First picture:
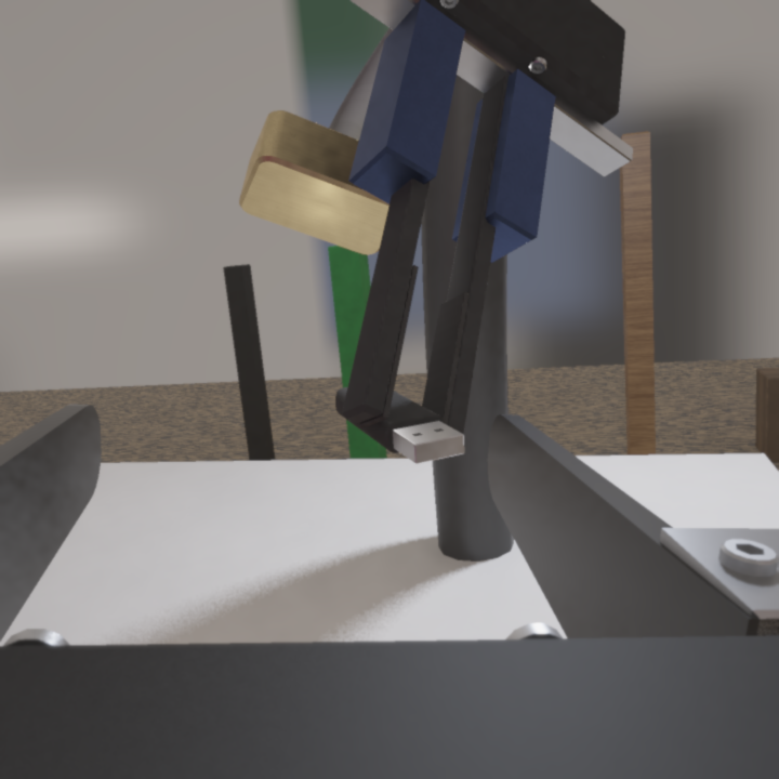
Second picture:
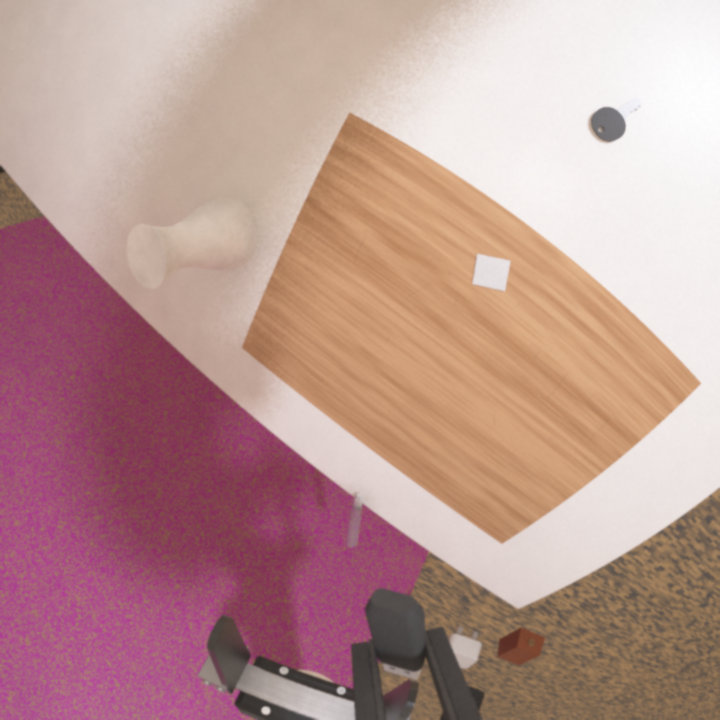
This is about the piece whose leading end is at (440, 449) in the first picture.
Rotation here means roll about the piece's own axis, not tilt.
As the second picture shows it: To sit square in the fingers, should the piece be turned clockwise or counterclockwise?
counterclockwise
